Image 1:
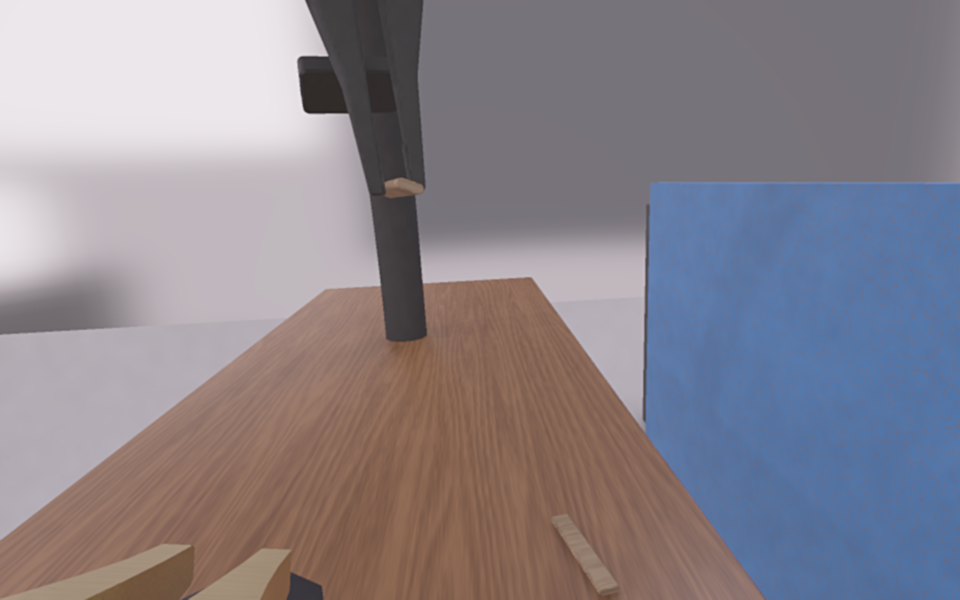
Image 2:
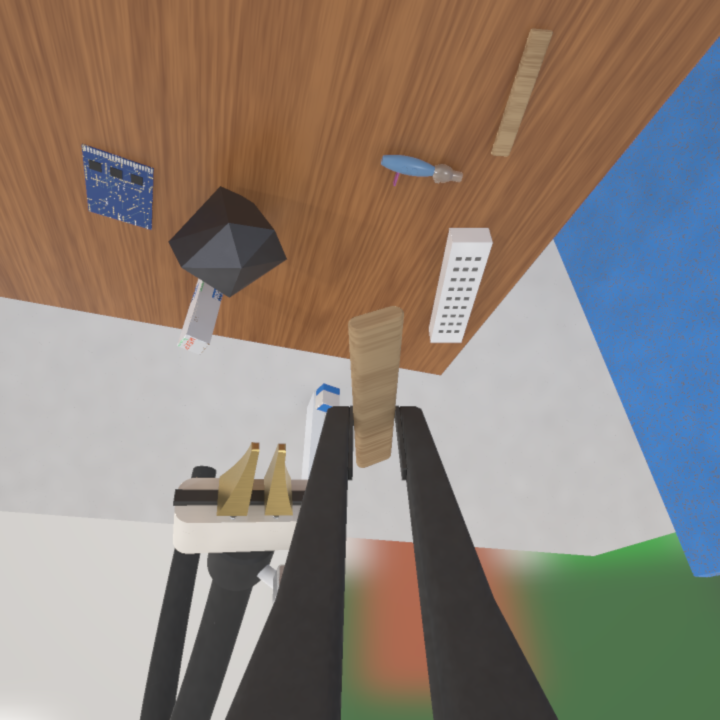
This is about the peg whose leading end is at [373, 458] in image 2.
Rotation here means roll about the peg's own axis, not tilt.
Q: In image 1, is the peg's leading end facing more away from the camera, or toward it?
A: toward
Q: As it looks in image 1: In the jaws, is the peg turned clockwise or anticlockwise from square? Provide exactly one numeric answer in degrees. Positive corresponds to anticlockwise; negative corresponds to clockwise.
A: -21
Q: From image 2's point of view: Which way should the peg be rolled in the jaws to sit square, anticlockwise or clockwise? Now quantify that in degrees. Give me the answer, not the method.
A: 21° clockwise
